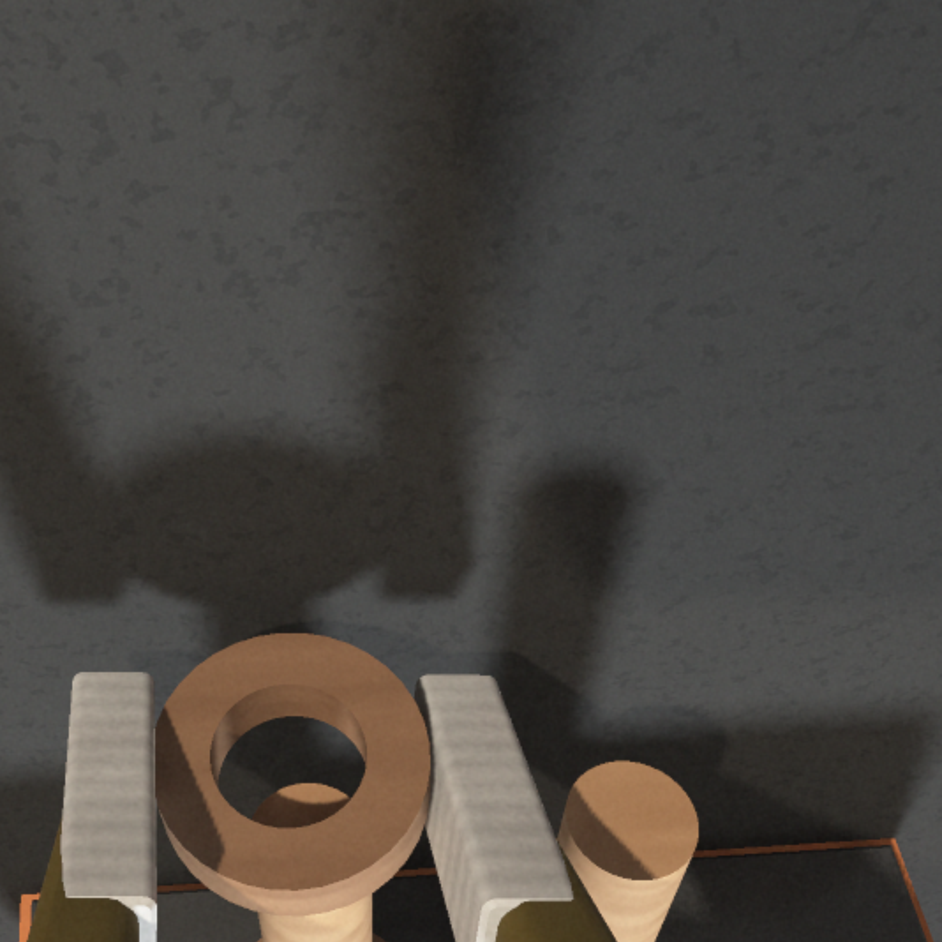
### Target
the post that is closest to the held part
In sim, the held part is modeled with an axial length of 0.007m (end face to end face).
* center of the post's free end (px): (309, 840)
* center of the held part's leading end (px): (292, 784)
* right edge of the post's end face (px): (371, 836)
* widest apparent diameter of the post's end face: 125 px
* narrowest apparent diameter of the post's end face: 117 px
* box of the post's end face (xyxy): [247, 783, 372, 901]
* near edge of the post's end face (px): (314, 901)
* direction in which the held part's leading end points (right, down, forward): [0.15, 0.61, 0.78]
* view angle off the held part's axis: 25°
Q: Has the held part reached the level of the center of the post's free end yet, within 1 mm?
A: yes
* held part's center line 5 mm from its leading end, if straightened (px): (290, 760)
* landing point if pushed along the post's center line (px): (293, 786)
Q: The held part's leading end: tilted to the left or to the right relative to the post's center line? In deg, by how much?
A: 2° right
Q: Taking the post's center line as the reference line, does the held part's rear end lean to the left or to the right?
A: left
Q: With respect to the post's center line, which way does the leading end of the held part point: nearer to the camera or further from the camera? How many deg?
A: 1° further
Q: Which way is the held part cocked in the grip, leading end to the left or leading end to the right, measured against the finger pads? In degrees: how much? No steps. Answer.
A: 10° right
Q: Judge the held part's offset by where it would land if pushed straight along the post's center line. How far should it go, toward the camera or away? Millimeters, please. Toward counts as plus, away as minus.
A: +5.8 mm
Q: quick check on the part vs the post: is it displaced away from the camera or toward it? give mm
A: away from the camera, 5.8 mm
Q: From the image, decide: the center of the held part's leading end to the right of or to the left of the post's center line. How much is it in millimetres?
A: 1.1 mm left
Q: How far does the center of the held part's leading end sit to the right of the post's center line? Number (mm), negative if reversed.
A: -1.1
